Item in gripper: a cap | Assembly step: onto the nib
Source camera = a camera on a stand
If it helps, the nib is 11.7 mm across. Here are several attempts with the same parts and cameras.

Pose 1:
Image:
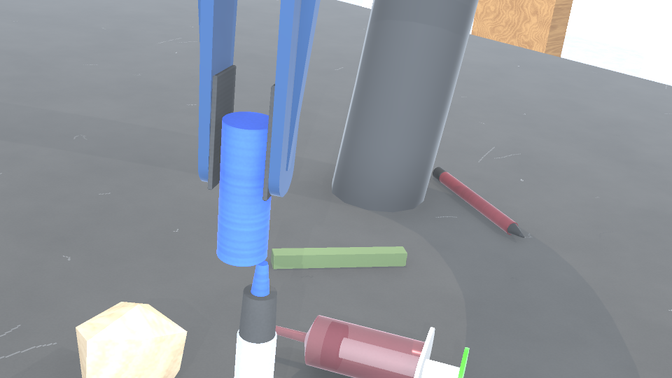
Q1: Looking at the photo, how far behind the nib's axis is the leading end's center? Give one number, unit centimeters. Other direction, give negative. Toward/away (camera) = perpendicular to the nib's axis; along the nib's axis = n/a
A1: +0.1

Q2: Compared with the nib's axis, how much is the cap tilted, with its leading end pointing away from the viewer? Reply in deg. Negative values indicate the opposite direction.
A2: +1

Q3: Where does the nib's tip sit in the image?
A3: (262,263)

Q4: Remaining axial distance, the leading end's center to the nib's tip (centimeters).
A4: 0.2 cm

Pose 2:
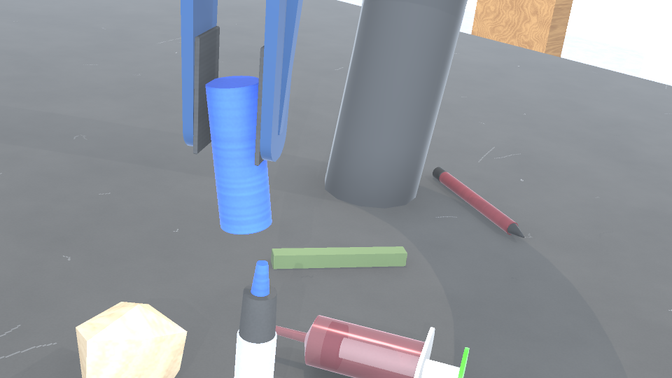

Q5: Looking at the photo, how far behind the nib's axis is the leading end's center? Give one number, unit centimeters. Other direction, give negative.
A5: 0.0

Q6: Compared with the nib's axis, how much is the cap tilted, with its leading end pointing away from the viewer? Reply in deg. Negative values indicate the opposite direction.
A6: -3

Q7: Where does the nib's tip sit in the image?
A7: (262,263)

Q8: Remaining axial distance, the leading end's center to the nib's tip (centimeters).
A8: 1.3 cm

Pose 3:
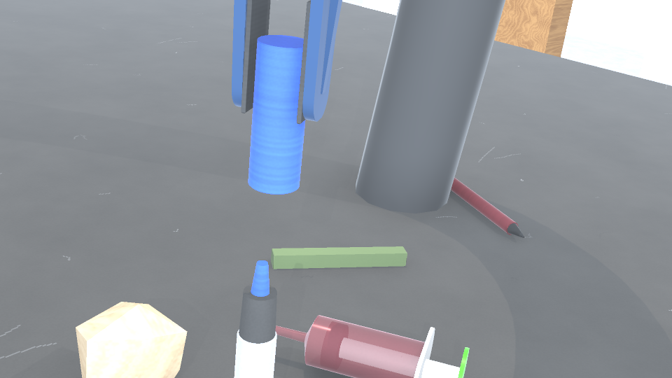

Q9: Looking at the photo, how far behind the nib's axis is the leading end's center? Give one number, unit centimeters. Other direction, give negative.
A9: +0.4

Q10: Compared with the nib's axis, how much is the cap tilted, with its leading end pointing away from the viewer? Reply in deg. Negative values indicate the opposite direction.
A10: 0

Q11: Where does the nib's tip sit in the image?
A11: (262,263)

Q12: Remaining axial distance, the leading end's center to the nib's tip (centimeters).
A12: 2.5 cm

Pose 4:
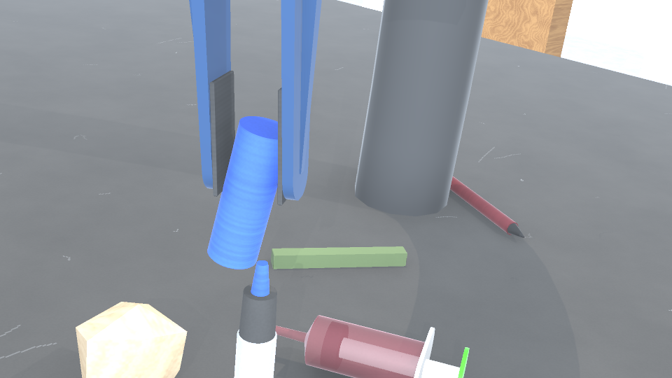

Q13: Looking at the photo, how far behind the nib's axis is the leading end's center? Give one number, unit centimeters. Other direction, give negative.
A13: +0.1

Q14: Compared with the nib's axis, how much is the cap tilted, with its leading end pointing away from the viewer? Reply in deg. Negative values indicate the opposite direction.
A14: +2

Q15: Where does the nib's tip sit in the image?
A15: (262,263)

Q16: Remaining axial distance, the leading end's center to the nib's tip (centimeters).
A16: 0.1 cm

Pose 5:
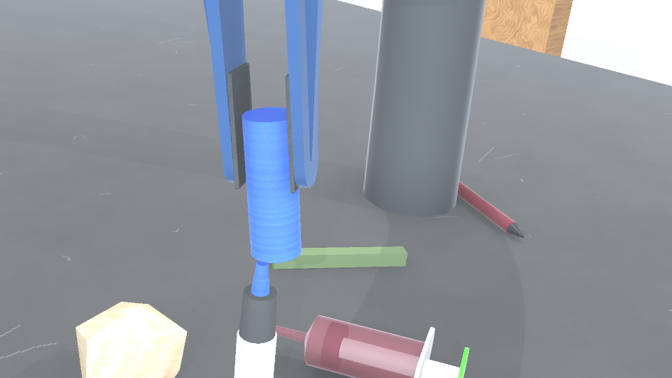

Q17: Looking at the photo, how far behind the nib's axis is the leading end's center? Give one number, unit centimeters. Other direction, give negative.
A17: -0.1

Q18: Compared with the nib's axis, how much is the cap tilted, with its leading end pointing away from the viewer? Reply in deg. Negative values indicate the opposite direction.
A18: -2

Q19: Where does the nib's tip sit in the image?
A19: (262,263)

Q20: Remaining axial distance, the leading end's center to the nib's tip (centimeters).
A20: 0.5 cm

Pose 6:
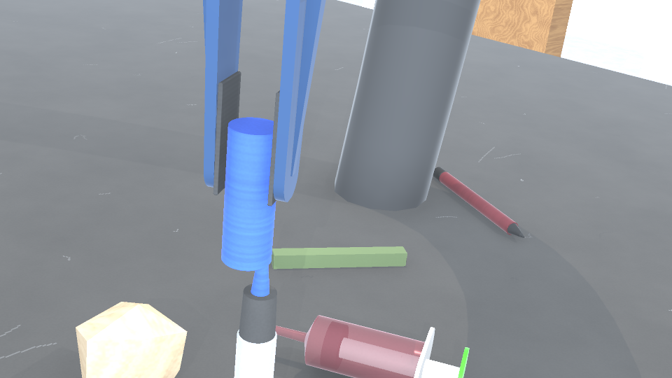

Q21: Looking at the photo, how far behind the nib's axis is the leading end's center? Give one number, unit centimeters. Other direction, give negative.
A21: +0.2

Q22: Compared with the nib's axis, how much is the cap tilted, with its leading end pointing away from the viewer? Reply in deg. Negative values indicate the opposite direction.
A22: 0

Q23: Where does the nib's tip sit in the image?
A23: (262,263)

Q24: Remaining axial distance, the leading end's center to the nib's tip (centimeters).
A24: 0.0 cm

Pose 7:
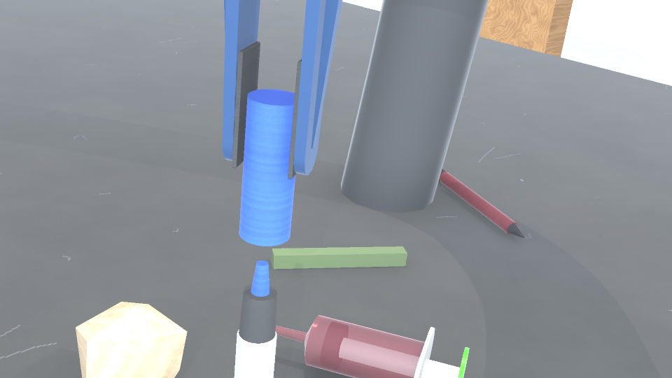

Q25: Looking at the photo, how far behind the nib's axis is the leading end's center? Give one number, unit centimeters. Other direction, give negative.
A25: 0.0

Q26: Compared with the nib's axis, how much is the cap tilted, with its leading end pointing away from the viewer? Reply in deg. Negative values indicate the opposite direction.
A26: 0

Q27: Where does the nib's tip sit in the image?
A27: (262,263)

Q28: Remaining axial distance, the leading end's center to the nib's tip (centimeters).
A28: 1.0 cm

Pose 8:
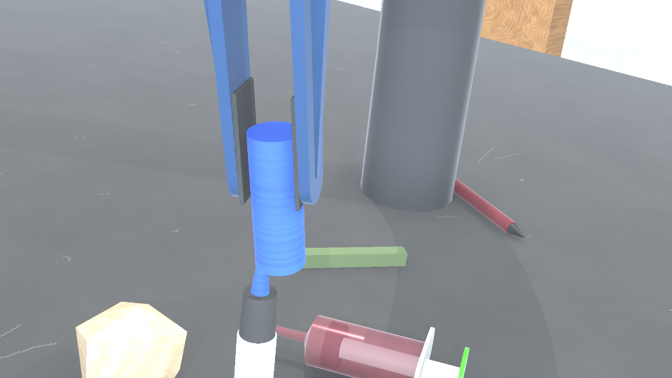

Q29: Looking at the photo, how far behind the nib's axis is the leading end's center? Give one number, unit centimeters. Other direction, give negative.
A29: -0.1

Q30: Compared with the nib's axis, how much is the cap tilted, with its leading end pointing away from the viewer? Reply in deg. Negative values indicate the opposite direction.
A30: +3

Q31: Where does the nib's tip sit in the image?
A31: (262,263)

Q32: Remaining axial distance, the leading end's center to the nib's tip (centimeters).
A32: 0.1 cm
